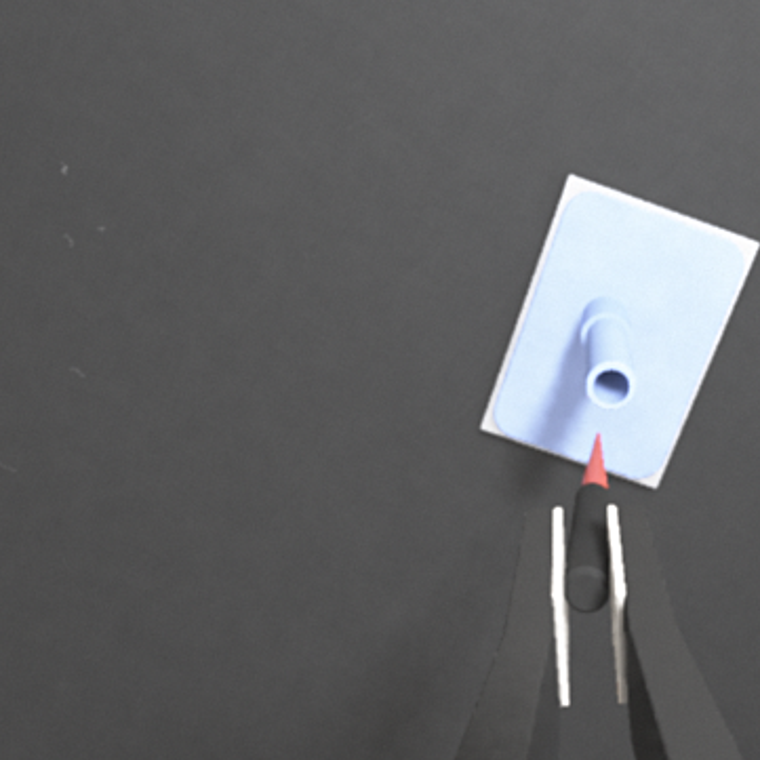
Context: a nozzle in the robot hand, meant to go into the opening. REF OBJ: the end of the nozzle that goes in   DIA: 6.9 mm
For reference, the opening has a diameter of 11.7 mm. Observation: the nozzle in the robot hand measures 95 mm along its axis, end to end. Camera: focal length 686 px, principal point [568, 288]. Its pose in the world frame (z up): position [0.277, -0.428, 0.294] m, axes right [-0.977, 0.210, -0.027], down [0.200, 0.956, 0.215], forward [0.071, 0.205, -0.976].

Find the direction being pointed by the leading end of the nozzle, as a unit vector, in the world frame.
[0.00, 0.16, -0.99]
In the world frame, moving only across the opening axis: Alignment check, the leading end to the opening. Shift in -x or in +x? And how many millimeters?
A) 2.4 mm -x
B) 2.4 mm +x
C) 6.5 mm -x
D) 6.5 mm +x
C
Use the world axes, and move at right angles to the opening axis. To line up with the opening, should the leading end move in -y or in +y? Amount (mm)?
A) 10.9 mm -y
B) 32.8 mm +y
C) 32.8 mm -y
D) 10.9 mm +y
A
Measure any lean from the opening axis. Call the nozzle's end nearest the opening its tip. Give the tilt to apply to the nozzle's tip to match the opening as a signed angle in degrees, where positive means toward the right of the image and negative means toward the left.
-2°
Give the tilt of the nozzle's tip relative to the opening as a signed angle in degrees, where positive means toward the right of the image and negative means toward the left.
+2°
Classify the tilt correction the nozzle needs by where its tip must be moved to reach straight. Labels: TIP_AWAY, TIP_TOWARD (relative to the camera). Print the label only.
TIP_TOWARD
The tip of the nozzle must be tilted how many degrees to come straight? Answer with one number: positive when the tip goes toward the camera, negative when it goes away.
+9°
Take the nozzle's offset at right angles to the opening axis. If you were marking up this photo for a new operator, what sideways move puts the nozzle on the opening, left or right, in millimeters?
Right, 4.9 mm
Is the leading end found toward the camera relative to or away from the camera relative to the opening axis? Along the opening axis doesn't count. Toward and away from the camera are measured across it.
Away
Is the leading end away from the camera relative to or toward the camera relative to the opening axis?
Away
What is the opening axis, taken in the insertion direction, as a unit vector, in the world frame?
[0.00, 0.00, -1.00]
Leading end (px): [598, 434]
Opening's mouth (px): [611, 386]
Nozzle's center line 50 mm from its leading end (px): [593, 494]
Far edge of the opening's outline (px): [612, 404]
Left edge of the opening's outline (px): [592, 387]
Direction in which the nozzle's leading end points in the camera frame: [0.07, -0.06, 1.00]
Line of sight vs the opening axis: 21 degrees
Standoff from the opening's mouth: 9.2 mm
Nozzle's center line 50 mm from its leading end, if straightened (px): [601, 526]
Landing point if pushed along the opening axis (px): [597, 422]
